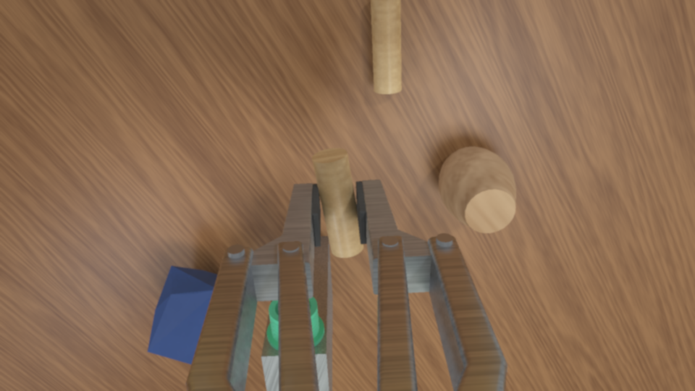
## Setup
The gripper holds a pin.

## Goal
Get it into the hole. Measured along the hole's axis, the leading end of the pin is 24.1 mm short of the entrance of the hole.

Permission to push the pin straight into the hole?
No. Swing the pin's tail end 7° right, pivoting on its tip. Shift the pin 22.4 mm left and 1.4 mm toward the camera. Then slide it straight in.
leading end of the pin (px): (347, 248)
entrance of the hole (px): (293, 306)
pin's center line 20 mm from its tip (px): (338, 201)
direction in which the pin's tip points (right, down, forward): [0.16, 0.87, 0.46]
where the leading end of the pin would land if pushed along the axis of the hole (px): (349, 299)
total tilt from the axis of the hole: 7°
